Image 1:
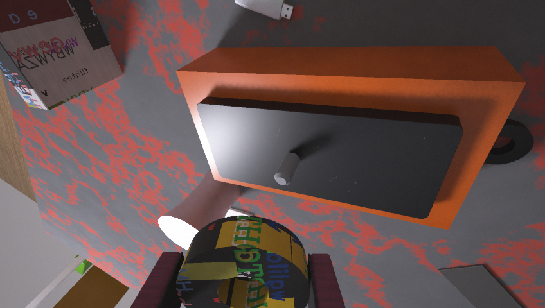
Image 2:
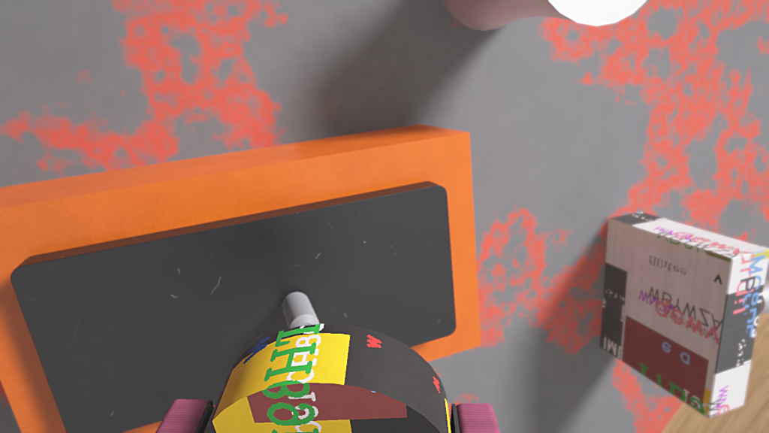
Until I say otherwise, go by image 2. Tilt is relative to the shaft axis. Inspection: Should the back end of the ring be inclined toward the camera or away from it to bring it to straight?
The back end should be inclined 7° toward the camera.
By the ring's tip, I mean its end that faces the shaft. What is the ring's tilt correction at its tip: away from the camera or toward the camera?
The tip needs 7° away from the camera.
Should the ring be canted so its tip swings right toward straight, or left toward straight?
Left
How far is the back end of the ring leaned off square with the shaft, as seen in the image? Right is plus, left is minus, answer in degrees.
-23°
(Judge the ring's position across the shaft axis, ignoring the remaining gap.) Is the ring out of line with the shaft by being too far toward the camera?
Yes
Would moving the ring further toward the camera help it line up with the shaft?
No
